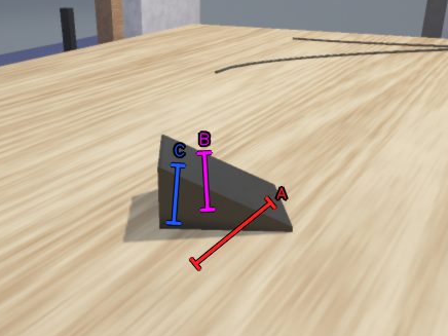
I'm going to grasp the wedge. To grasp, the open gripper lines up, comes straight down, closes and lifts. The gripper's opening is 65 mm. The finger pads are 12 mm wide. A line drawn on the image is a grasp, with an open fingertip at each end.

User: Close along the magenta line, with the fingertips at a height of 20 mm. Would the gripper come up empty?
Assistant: No
